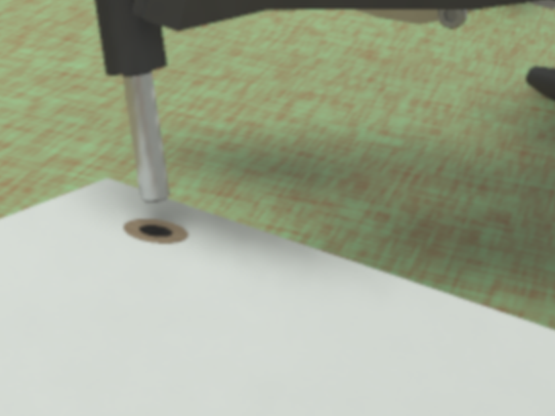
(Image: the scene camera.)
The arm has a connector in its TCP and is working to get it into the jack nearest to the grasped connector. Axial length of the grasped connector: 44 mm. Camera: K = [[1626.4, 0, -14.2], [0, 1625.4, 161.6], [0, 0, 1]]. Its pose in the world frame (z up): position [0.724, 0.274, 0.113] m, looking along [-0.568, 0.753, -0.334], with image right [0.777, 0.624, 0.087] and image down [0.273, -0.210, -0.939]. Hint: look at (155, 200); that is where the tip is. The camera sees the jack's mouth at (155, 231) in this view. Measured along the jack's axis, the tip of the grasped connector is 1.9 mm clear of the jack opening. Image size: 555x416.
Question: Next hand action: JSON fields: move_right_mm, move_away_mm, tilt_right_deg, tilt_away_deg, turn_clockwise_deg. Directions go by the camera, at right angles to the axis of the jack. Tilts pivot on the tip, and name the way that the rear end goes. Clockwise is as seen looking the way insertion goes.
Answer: {"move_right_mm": 0.5, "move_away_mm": -6.4, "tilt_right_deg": 15, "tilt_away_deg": -8, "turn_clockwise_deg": 0}

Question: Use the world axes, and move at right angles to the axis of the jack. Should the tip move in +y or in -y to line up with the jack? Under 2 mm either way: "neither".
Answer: -y

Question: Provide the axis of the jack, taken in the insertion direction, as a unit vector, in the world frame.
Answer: [0.00, 0.00, -1.00]

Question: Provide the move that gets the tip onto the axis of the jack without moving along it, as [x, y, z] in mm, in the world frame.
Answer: [3.7, -5.3, 0.0]

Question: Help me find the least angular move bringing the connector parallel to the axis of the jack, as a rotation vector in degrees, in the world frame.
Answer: [-1, 17, 0]

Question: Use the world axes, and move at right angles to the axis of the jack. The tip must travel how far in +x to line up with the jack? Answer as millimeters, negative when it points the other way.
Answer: 3.7
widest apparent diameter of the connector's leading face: 21 px
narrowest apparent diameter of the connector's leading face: 4 px
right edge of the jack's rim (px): (172, 233)
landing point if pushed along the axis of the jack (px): (154, 213)
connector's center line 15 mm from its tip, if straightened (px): (169, 94)
